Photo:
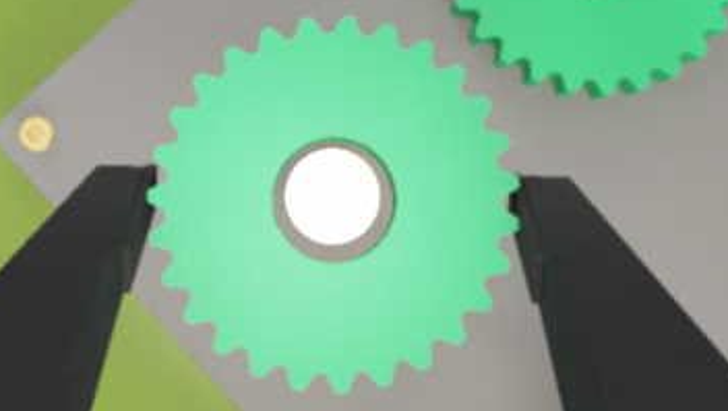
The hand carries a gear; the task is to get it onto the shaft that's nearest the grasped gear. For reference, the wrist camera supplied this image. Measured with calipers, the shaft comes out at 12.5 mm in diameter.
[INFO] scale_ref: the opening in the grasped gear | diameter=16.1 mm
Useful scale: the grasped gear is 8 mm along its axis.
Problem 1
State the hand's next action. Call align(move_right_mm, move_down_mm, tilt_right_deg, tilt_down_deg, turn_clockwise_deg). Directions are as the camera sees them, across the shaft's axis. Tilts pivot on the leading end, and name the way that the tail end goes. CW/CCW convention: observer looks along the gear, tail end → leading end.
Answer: align(0.0, -0.7, 1, 0, 0)
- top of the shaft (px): (332, 196)
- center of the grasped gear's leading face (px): (333, 201)
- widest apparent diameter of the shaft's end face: 93 px
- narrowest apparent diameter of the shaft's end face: 91 px
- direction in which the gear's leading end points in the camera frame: [-0.03, 0.19, 0.98]
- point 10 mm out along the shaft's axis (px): (335, 193)

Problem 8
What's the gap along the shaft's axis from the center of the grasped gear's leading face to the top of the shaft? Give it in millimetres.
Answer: Unclear when looking along the axis: probably 0 to 14 mm. A look from the side would settle it.
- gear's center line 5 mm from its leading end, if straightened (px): (334, 200)
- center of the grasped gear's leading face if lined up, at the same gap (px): (333, 195)
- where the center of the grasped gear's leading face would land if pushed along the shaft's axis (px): (332, 201)
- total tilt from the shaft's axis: 0.9°
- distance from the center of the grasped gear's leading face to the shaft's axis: 0.7 mm
